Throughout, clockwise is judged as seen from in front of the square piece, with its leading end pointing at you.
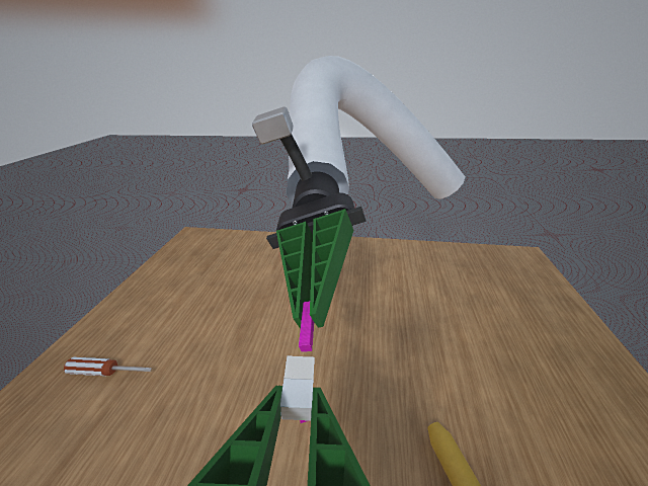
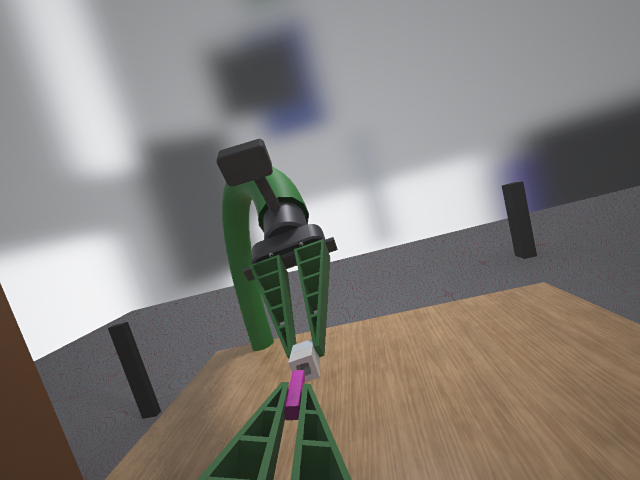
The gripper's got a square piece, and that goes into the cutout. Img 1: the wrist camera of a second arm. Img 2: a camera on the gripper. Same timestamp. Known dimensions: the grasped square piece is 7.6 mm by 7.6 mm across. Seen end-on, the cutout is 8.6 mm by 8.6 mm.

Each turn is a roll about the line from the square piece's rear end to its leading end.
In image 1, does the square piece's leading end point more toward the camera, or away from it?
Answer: Toward
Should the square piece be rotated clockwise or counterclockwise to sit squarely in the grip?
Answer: Counterclockwise
